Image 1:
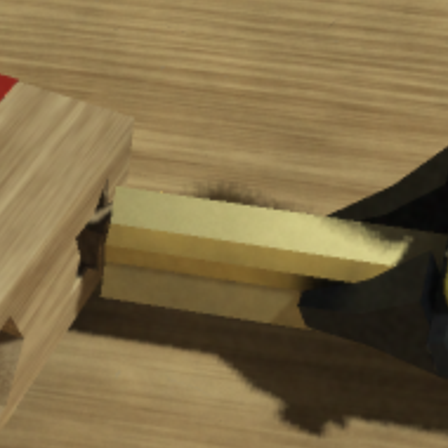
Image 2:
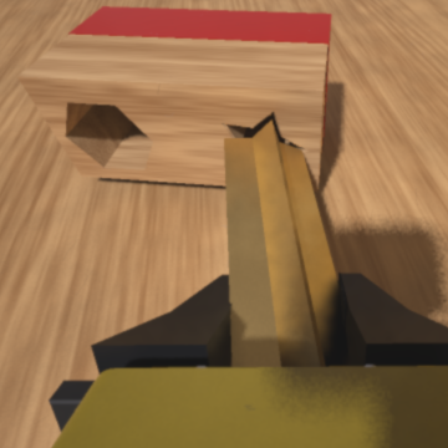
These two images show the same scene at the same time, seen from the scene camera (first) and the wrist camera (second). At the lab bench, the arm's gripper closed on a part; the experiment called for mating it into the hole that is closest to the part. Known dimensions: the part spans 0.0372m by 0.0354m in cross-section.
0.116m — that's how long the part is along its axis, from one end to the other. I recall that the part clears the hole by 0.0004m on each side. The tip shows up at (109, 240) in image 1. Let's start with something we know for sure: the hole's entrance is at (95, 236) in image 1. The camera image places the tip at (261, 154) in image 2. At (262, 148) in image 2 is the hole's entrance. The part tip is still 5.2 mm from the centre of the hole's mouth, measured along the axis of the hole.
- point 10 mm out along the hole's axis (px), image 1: (122, 245)

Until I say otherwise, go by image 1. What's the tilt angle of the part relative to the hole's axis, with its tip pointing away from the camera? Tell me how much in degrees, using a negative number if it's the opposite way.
-11

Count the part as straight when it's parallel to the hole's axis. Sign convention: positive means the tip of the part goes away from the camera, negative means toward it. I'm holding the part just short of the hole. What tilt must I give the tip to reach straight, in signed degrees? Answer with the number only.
11
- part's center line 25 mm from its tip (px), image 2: (267, 191)
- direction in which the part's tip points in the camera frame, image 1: [-0.98, -0.14, 0.12]
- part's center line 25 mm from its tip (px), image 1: (183, 251)

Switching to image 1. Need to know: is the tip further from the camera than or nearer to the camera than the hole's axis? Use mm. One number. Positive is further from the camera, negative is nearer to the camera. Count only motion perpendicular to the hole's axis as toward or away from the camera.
0.1
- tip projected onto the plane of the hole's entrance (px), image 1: (95, 235)
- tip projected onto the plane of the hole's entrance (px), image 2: (263, 147)

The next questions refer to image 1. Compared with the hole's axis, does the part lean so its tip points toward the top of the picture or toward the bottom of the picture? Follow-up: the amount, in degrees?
10 degrees down

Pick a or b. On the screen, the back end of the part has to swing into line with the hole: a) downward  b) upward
a

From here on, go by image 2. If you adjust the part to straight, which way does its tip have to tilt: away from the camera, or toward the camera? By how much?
Toward the camera, 5 degrees

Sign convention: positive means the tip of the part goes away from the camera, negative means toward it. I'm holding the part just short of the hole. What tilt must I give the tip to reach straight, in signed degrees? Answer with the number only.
-5
